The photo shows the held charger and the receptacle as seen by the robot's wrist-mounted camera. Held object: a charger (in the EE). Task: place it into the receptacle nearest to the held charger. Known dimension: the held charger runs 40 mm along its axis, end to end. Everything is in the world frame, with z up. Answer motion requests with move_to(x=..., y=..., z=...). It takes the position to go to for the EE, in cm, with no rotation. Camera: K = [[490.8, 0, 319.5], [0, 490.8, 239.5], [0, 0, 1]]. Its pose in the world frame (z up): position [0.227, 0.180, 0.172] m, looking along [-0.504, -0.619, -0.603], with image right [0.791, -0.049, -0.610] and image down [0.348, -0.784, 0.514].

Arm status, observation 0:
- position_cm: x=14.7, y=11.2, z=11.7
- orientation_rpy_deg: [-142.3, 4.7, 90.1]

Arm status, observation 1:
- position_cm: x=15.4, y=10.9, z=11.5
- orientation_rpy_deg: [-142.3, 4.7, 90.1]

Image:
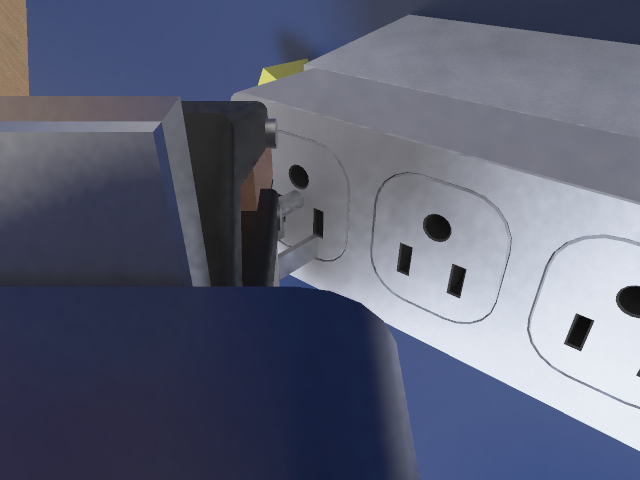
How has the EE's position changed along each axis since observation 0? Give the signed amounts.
x=0.7, y=-0.3, z=-0.2
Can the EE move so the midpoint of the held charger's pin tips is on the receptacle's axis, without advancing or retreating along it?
move_to(x=15.2, y=11.3, z=11.5)
